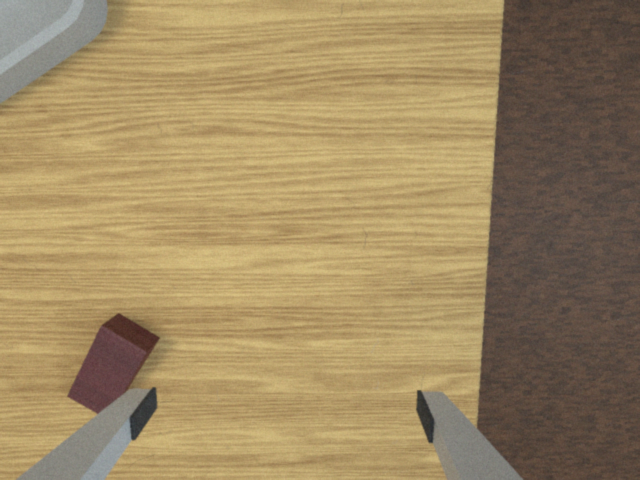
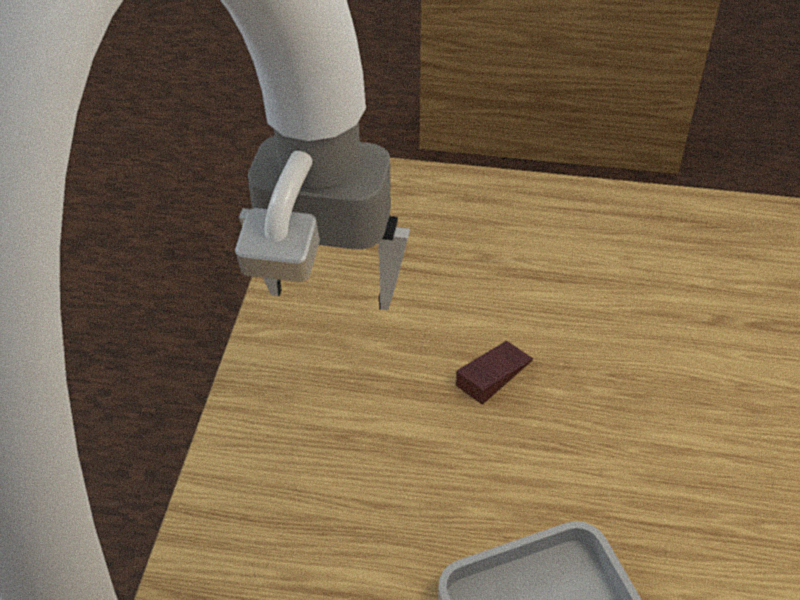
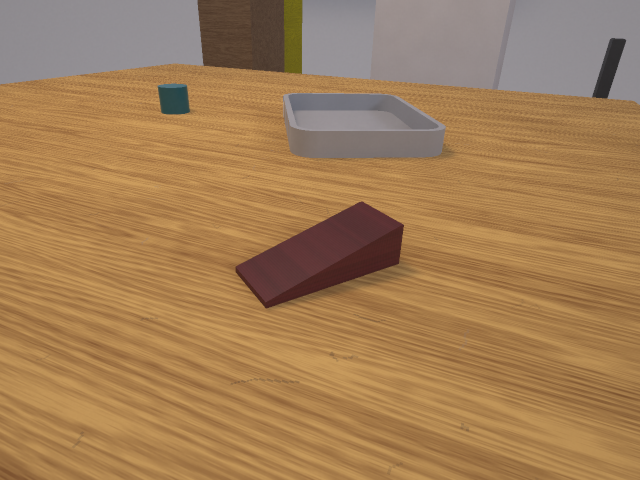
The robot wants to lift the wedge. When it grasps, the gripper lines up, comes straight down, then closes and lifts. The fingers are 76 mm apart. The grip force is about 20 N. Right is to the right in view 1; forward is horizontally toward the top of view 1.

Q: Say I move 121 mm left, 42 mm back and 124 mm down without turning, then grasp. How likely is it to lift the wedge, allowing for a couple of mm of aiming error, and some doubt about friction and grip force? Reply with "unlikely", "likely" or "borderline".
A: likely

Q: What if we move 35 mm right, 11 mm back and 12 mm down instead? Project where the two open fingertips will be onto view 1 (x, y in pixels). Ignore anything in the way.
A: (282, 408) and (515, 411)

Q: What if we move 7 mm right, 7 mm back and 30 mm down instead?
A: (210, 368) and (416, 370)
